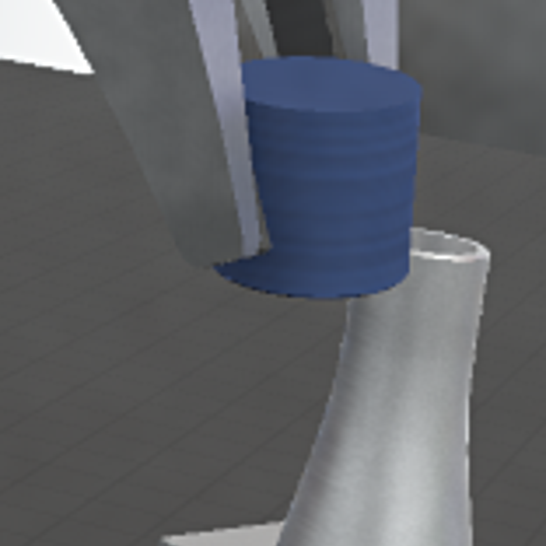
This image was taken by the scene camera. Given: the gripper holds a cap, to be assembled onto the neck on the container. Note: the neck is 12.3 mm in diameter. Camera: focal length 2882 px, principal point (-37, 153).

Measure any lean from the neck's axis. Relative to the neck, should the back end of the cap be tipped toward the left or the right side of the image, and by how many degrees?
Toward the right side, 5 degrees
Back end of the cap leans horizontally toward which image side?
Left
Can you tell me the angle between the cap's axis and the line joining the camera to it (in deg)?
71
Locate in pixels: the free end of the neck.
(424, 241)
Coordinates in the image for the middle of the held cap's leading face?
(308, 266)
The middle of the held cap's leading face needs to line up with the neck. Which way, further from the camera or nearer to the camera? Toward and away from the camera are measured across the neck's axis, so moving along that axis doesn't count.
further
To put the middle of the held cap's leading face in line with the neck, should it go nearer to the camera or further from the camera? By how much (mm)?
33 mm further
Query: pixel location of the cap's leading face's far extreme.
(313, 235)
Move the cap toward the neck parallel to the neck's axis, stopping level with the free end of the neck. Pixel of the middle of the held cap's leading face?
(303, 298)
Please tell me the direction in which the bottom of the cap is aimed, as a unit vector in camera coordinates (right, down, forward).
[-0.02, 0.96, 0.29]
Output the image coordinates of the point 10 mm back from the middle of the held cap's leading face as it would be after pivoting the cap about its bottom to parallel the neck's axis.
(325, 148)
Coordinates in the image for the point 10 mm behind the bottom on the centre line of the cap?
(315, 151)
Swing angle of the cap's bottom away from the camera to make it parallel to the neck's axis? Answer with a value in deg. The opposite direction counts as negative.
-8
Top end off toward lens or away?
toward
